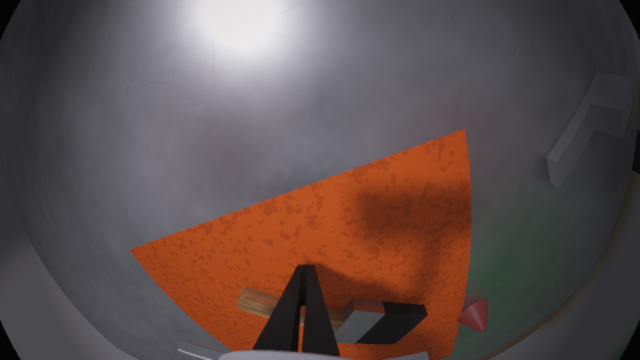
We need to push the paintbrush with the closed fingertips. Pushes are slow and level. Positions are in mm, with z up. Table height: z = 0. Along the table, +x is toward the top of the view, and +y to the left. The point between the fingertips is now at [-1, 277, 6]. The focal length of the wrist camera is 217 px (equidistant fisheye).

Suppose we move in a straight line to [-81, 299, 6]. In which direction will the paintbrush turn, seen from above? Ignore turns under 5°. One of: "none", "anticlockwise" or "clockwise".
anticlockwise
